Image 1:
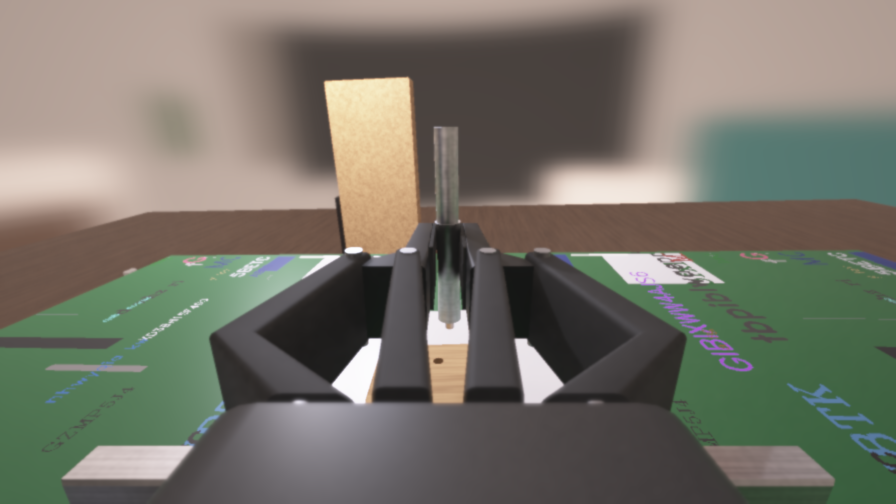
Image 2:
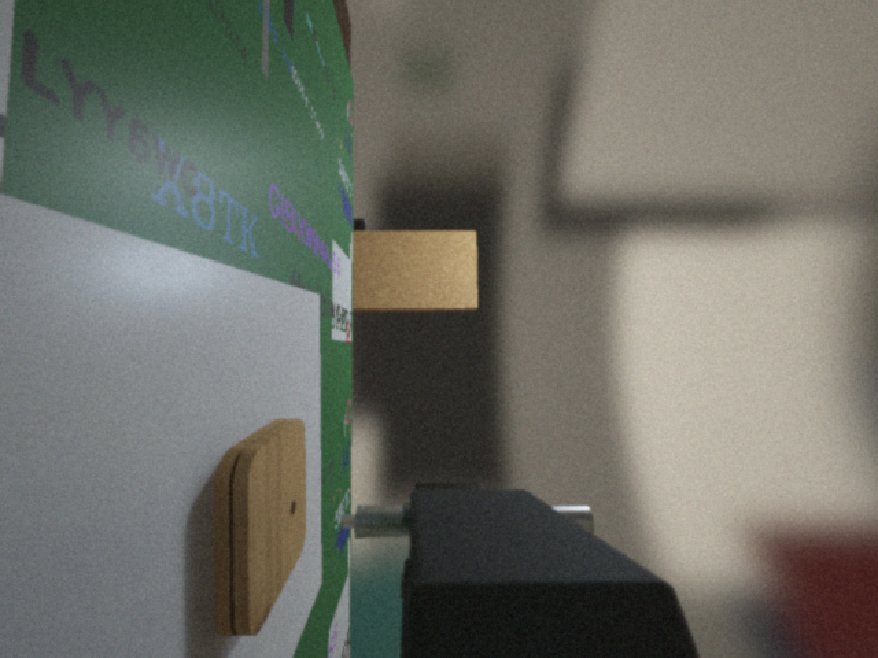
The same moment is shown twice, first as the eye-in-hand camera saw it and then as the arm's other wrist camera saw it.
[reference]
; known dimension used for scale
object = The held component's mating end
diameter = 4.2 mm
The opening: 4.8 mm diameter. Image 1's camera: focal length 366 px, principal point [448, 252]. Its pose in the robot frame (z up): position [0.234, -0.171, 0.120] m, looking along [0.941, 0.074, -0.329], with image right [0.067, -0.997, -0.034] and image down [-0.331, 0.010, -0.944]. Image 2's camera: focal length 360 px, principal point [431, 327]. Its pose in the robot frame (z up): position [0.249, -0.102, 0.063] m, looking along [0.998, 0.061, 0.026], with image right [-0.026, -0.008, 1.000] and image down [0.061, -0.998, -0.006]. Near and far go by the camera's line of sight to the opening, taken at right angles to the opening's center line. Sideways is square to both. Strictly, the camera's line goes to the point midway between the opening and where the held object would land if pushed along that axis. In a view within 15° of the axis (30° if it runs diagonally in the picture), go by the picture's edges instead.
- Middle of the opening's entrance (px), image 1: [438, 360]
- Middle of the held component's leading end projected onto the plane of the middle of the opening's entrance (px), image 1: [450, 358]

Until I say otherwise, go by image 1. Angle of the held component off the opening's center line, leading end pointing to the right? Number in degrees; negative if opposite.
-1
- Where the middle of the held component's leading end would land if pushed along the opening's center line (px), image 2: [295, 522]
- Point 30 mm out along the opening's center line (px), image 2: [384, 506]
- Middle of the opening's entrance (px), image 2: [292, 508]
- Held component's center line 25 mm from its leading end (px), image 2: [418, 521]
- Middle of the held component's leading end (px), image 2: [343, 521]
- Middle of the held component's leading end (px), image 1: [449, 327]
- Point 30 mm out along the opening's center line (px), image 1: [435, 300]

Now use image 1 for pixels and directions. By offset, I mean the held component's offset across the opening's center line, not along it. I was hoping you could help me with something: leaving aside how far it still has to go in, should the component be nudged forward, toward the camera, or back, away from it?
forward

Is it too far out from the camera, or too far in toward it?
Too far out from the camera, 2 mm.
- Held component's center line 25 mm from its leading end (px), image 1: [448, 274]
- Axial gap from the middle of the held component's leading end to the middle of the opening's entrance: 16 mm
